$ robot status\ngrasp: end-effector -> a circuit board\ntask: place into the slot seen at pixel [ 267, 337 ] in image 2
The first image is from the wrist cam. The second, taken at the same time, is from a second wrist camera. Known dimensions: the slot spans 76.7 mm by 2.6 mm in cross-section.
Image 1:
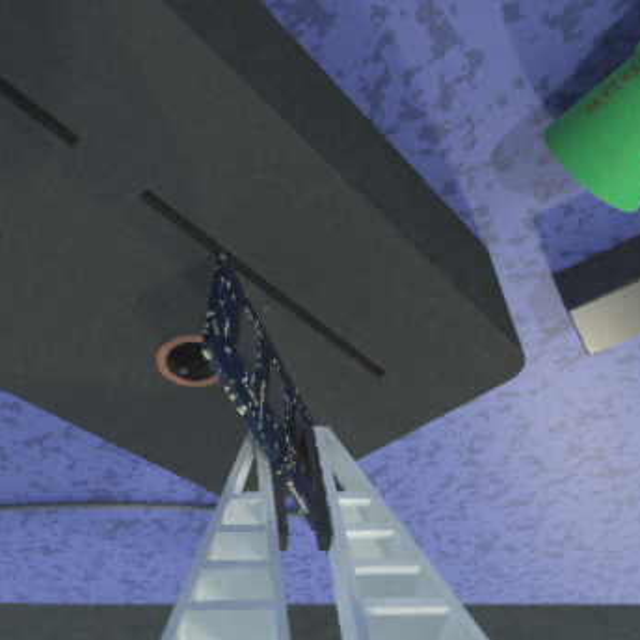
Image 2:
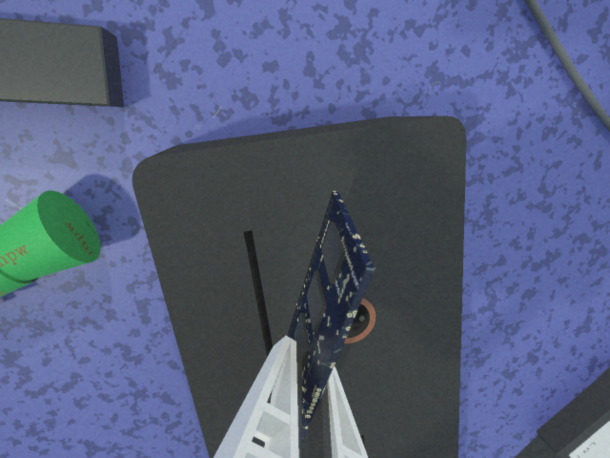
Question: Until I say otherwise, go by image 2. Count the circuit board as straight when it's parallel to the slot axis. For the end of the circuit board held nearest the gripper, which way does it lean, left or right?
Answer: left
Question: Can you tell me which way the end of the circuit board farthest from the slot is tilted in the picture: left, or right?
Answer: Left
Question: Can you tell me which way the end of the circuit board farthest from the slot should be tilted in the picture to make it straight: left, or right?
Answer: Right
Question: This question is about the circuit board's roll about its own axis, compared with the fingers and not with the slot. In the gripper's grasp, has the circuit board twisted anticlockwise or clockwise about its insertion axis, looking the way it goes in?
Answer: Anticlockwise
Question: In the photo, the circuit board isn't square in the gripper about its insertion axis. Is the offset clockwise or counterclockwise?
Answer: Counterclockwise
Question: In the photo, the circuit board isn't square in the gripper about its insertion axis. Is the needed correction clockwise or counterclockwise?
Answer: Clockwise
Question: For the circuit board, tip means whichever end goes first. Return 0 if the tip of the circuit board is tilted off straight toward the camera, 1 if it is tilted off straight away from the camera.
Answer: 0
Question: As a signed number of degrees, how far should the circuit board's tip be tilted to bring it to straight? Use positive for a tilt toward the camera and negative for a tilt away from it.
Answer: -10.4°
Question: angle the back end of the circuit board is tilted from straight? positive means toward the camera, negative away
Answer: -10.4°
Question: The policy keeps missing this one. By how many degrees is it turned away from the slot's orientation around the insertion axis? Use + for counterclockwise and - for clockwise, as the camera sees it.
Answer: -20.1°
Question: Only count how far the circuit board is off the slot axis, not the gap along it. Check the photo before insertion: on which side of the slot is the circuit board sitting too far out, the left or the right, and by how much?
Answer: The right, 11.9 mm
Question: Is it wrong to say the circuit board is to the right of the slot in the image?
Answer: No
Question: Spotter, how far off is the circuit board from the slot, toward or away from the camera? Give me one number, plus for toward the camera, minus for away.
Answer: +15.4 mm
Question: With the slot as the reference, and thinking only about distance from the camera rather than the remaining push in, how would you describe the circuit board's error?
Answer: Closer to the camera than the target
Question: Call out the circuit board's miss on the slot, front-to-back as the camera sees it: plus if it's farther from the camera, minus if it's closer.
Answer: -15.4 mm
